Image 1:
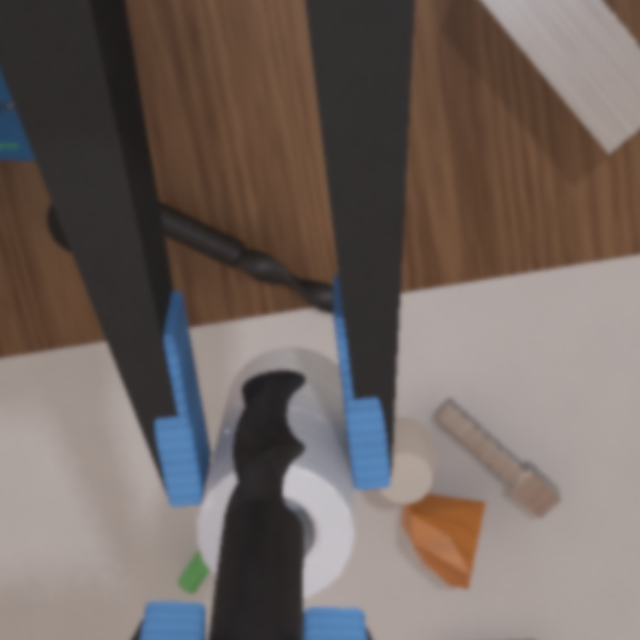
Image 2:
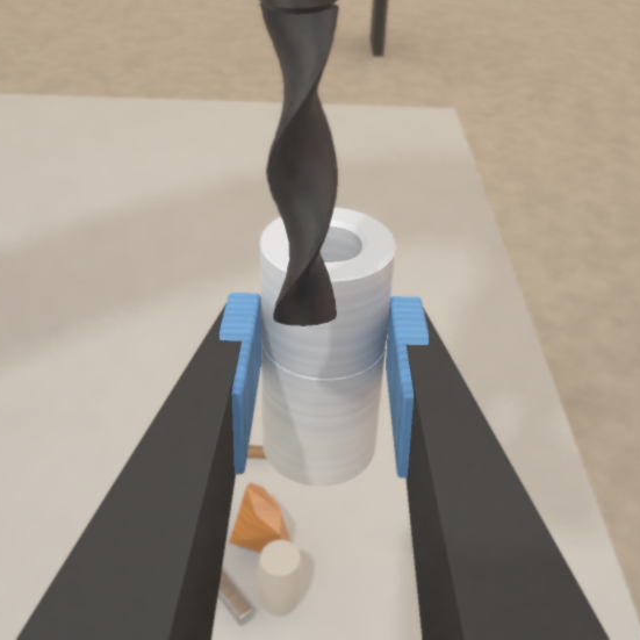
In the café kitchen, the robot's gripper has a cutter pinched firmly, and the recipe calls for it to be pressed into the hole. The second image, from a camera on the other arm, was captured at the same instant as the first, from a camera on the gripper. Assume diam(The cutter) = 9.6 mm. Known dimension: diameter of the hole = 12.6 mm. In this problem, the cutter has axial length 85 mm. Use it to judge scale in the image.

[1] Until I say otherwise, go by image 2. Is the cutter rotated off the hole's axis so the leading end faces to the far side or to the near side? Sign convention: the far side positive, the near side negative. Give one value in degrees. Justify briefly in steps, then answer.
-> Leading end at (304, 317)
30 mm back along its center line: (301, 133)
If it were straight, that would be at (310, 134)
The difference has a component of 0.5 px to the far side
At about 3.28 px/mm, that's 0.5 / 3.28 = 0.2 mm
Its tail end leans asin(0.2 / 30) = 0° that way
Answer: 0
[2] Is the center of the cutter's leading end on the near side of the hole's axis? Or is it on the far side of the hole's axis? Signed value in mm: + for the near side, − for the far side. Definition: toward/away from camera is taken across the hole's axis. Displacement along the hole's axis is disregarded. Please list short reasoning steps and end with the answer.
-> Image 2: leading end at (304, 317), hole at (328, 240)
Image 1: leading end at (273, 384), hole at (274, 536)
Let g be the gap along the axis, d the offset away from image 2's camera, and s the offset to the right in image 2
s ≈ -3.3 mm
In image 2 it looks -11.7 mm out along the axis: 0.84 g + 0.54 d + 0.01 s = -11.7
In image 1 it looks -21.9 mm out along the axis: 0.47 g + 0.86 d + 0.21 s = -21.9
Solving: g = 3.0 mm, d = -26.3 mm
Answer: 26.3
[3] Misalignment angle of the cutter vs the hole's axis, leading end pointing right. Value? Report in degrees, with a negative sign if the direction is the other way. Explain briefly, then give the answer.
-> Leading end at (304, 317)
30 mm back along its center line: (301, 133)
If it were straight, that would be at (310, 134)
The difference has a component of 8.6 px left
At about 7.73 px/mm, that's 8.6 / 7.73 = 1.1 mm
Its tail end leans asin(1.1 / 30) = 2° that way, so its leading end points right
Answer: 2
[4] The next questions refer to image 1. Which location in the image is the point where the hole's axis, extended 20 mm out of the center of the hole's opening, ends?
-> (266, 601)
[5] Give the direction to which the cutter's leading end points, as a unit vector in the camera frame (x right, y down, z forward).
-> [0.04, -0.42, 0.91]
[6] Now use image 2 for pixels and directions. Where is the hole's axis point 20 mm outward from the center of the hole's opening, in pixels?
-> (332, 139)
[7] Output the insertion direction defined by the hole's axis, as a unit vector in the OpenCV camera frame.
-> [-0.04, 0.85, 0.52]
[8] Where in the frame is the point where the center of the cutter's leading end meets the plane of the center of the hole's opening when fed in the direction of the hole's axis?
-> (304, 332)
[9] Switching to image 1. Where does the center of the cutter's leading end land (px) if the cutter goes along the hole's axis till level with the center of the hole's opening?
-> (275, 376)
